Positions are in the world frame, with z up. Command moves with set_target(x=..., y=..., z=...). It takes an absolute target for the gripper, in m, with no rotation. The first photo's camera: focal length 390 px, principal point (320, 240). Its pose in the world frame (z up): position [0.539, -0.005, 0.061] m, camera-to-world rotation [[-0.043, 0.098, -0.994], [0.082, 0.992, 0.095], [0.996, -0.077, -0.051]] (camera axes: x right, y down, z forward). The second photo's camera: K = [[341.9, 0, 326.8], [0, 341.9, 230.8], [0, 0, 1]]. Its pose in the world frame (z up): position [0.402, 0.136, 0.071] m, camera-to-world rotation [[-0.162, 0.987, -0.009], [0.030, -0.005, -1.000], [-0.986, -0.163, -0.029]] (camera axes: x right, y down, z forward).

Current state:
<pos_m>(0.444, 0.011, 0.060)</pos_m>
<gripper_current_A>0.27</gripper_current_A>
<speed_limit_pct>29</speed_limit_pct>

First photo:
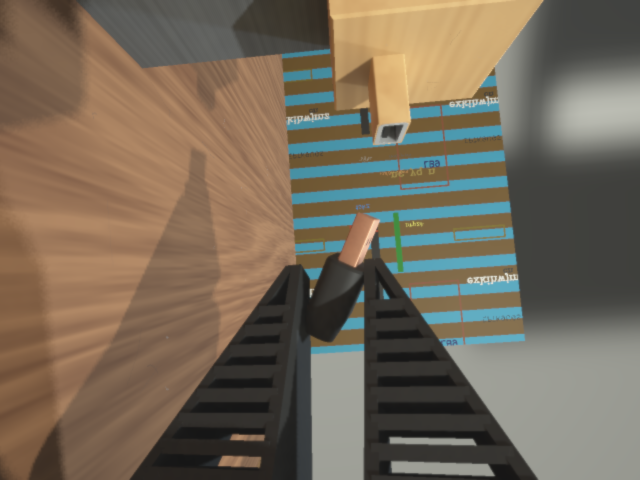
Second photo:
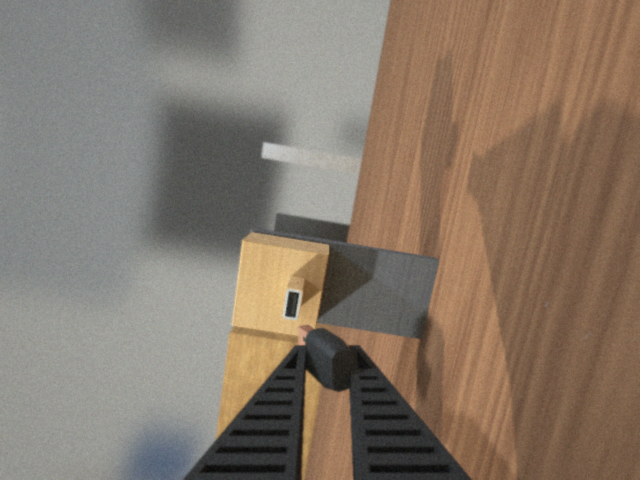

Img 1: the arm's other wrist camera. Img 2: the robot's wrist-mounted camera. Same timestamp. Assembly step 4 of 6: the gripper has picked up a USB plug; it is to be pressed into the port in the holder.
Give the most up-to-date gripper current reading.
0.27 A
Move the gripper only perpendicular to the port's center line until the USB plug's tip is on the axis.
set_target(x=0.439, y=0.012, z=0.068)
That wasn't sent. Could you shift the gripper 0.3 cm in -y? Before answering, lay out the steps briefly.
Now at (0.444, 0.011, 0.060)
Move by (0.000, -0.003, 0.000)
x: 0.444 + 0.000 = 0.444
y: 0.011 - 0.003 = 0.008
z: 0.060 + 0.000 = 0.060
=> set_target(x=0.444, y=0.008, z=0.060)
